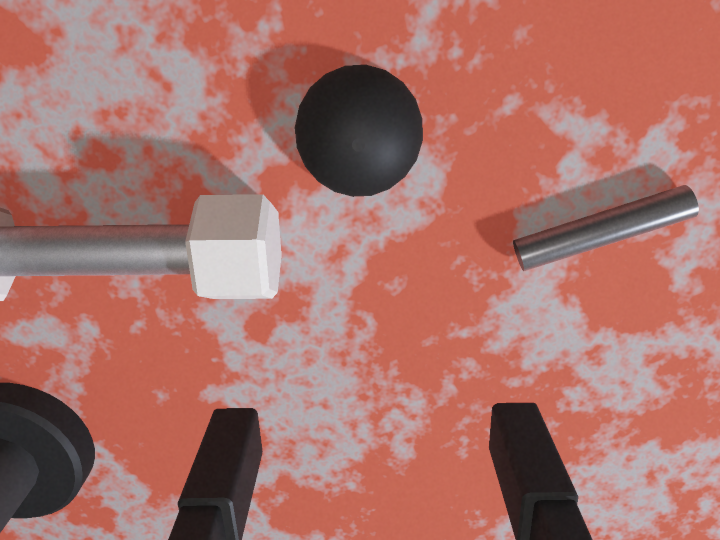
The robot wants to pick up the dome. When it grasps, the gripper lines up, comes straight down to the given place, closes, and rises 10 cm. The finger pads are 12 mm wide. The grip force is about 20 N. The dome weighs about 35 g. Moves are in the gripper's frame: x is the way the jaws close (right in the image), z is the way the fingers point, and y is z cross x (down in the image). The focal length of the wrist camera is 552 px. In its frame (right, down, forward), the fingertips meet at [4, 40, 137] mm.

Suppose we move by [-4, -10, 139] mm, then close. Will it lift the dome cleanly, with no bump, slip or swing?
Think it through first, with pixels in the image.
Open fingertips: [300, 217] and [421, 213]
Their height above the table: 19 mm
Way in: clear.
Between the pads: nothing. They close 6 mm to the side of it.
Answer: No

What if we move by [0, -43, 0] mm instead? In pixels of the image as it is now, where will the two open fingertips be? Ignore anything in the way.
[239, 272] and [502, 266]

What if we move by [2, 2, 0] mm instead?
[268, 438] and [496, 434]

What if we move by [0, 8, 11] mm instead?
[270, 428] and [479, 424]

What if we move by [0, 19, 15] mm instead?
[275, 450] and [474, 446]
